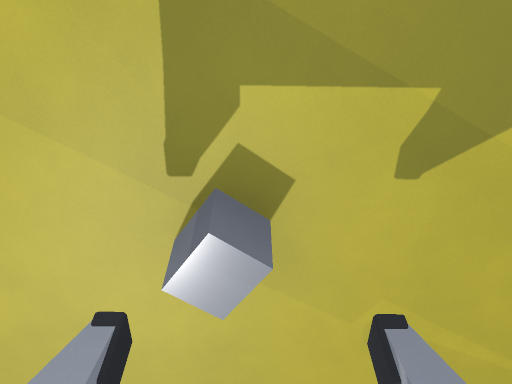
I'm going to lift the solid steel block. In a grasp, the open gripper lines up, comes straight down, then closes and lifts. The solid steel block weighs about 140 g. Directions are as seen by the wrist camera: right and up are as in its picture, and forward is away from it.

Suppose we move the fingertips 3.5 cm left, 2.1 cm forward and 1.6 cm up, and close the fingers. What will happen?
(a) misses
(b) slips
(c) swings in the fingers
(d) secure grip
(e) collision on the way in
e

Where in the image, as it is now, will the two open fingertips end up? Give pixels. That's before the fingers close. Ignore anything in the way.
[43, 257] and [248, 260]

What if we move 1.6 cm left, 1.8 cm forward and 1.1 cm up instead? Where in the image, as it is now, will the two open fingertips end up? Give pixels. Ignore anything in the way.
[98, 276] and [307, 278]
